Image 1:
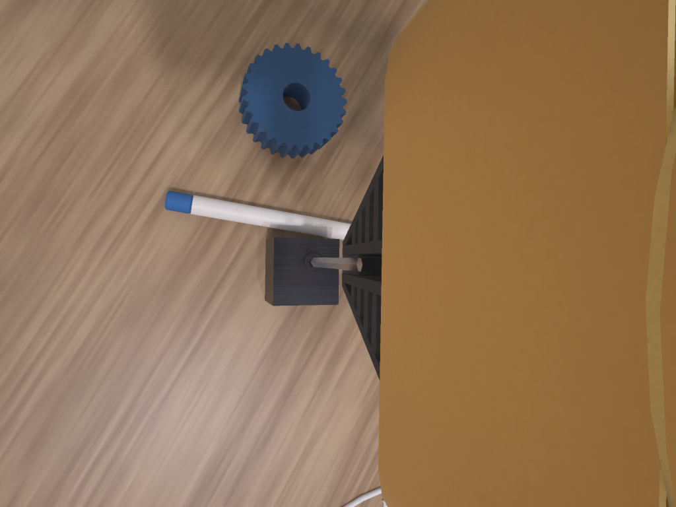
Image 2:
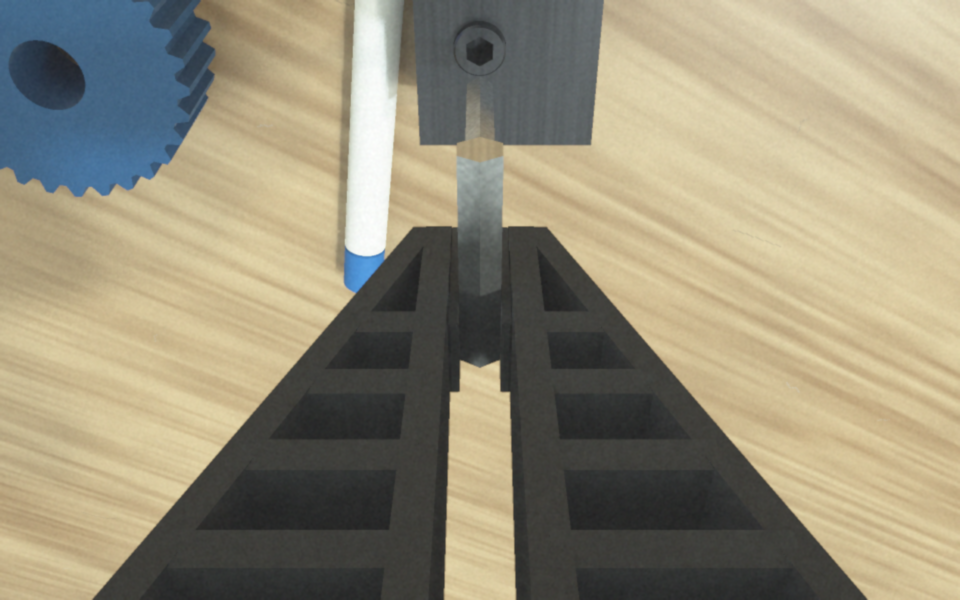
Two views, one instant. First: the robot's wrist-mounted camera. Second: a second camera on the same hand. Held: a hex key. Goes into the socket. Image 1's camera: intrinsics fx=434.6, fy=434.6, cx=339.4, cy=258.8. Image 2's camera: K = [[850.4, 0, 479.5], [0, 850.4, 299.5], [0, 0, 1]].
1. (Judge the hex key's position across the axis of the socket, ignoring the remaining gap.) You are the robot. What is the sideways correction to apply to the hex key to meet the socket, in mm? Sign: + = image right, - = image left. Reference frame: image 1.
+2.3 mm
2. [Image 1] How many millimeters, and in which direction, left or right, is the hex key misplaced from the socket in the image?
2.3 mm, left
